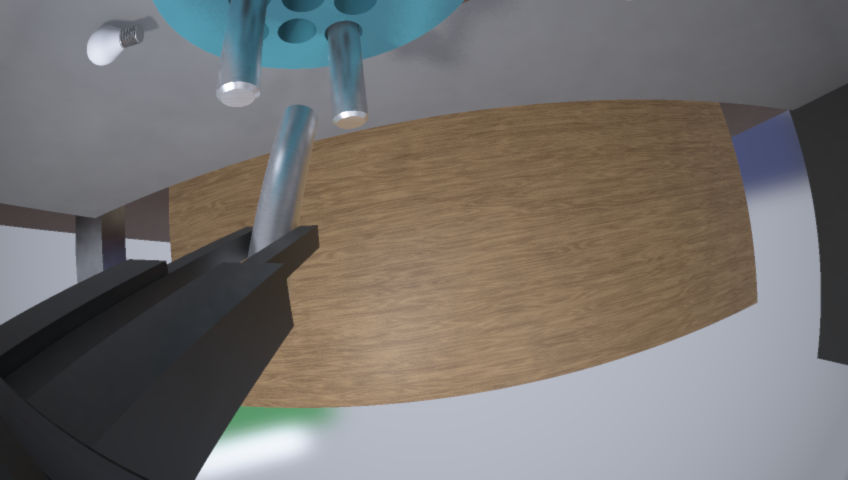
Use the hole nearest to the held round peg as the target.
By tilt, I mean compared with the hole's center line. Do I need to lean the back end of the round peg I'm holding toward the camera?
No.
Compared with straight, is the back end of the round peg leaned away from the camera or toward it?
Toward the camera
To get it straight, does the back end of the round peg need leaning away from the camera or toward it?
Away from the camera
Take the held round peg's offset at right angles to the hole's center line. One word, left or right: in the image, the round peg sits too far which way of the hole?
right
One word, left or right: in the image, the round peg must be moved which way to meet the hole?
left
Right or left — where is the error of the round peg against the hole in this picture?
Right
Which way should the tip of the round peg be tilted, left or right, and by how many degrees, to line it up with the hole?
Left, 13 degrees
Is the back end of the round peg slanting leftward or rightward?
It slants leftward.
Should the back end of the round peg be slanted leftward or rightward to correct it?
It should be slanted rightward.
